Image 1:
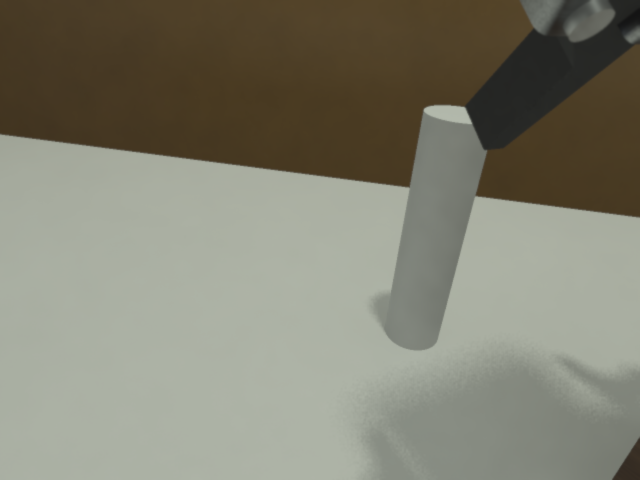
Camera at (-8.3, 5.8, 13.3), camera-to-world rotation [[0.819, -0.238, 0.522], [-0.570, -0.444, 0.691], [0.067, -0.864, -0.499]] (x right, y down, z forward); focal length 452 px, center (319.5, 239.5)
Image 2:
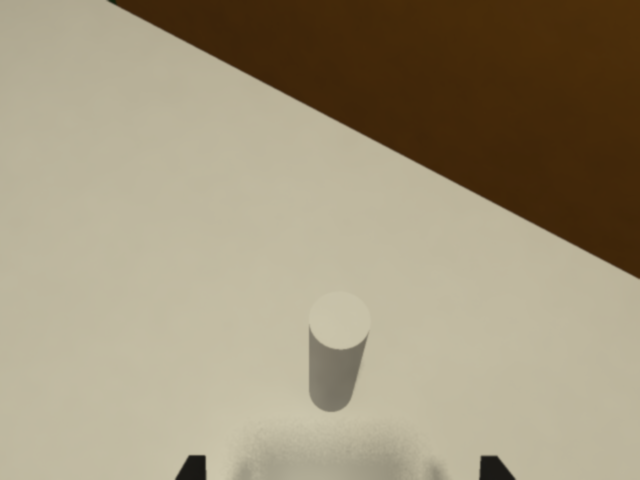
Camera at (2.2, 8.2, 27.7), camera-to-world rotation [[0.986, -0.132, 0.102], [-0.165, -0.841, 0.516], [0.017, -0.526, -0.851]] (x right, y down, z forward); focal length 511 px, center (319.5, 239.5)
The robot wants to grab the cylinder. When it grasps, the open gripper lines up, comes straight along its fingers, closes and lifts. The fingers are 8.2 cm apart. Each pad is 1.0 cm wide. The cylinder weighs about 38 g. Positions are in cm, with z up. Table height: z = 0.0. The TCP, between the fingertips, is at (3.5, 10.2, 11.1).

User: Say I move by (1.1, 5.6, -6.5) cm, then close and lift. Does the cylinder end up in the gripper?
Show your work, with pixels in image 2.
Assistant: Open fingertips: (248, 357) and (424, 358)
Their height above the table: 4.5 cm
Way in: clear.
The fingers overlap it by 2.8 cm from their tips.
Width at the pads: 2.2 cm
Once gripped, the pads press on it head-on.
Weight: about 38 g
Center of mass: (334, 360)
The pads can hold that.
Answer: Yes.
